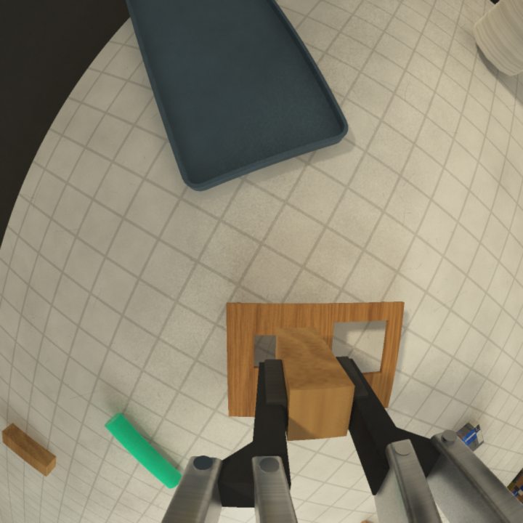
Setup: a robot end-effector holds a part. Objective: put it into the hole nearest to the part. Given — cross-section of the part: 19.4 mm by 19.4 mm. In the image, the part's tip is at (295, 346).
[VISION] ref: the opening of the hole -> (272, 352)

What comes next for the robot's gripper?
Shift the part 12.6 mm left and 7.4 mm away from the camera. Then guide it straight in.
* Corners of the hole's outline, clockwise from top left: (254, 335), (291, 335), (289, 368), (253, 368)
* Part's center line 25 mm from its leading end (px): (302, 367)
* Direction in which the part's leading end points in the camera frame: [0.00, -0.08, 1.00]
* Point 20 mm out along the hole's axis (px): (274, 366)
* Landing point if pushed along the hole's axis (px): (291, 334)
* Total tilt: 0°
